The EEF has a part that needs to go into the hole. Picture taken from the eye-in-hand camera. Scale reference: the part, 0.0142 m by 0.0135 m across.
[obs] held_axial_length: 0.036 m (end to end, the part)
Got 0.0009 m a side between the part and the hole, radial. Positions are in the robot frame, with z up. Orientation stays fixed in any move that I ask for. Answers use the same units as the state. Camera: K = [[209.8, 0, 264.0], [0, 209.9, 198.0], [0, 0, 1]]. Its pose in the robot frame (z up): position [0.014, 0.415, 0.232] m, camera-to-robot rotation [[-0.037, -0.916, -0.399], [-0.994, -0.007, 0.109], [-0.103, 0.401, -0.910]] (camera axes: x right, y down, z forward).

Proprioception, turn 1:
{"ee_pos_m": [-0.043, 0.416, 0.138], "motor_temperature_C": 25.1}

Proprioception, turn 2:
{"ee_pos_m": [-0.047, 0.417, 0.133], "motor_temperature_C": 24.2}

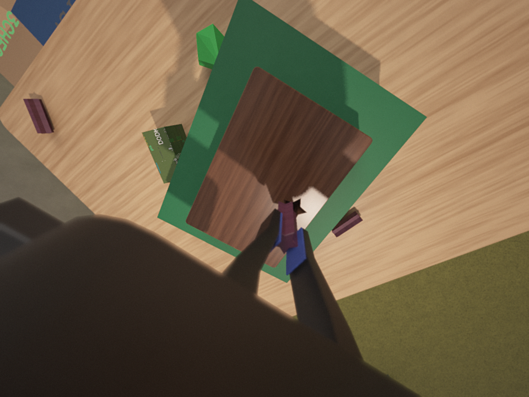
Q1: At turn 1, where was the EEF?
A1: [-0.043, 0.416, 0.138]

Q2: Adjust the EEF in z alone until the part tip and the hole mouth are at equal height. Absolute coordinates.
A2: [-0.047, 0.417, 0.126]

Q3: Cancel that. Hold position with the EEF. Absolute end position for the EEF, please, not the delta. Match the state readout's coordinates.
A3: [-0.047, 0.417, 0.133]
